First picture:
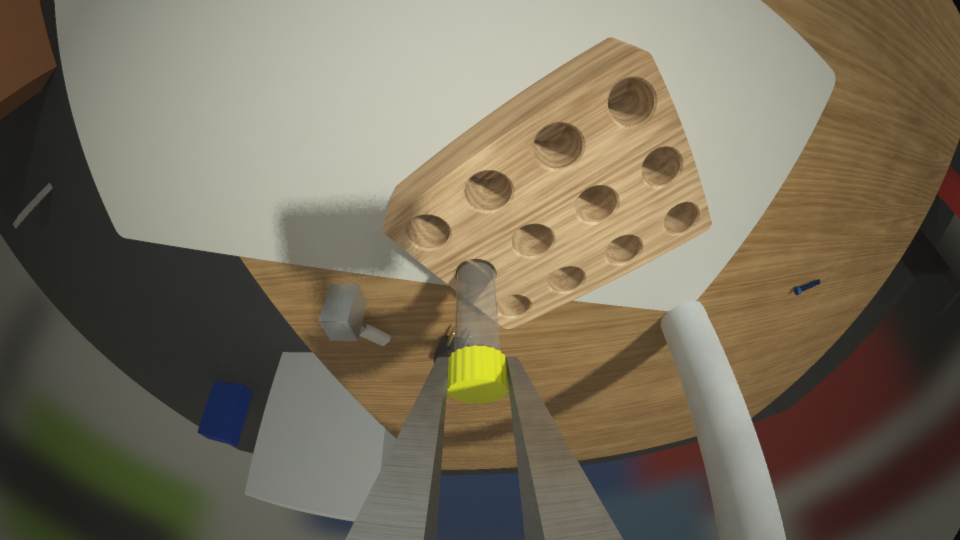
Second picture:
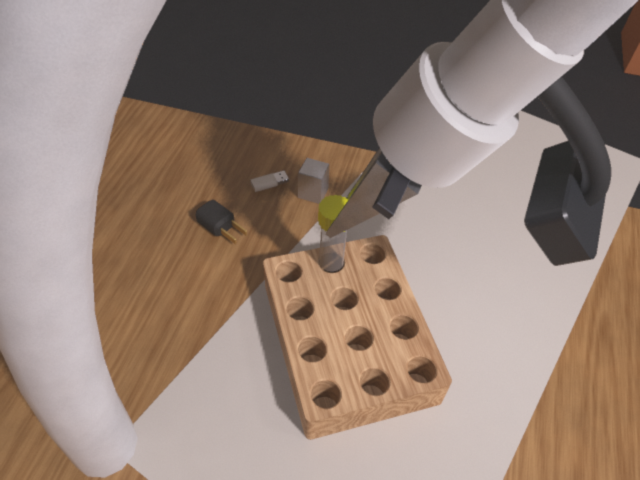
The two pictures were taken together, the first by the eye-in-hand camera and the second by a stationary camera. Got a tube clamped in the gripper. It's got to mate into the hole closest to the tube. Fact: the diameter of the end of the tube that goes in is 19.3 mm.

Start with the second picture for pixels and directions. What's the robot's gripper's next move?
It's lined up and straight, so slide it straight in.
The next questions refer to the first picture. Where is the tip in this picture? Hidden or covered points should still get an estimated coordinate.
(476, 274)
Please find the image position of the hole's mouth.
(475, 274)
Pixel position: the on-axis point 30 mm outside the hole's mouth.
(476, 321)
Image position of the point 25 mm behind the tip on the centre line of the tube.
(476, 313)
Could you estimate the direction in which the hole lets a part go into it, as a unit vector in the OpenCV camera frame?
[0.00, -0.71, 0.70]
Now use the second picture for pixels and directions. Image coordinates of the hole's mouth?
(331, 262)
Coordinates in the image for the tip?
(331, 262)
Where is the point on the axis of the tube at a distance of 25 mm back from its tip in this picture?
(332, 242)
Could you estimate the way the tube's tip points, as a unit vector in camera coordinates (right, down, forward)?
[-0.03, 0.62, 0.78]
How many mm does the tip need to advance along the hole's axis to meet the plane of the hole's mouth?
0.2 mm
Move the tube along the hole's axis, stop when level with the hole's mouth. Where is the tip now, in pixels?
(331, 262)
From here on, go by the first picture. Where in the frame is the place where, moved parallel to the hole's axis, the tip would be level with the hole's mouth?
(476, 274)
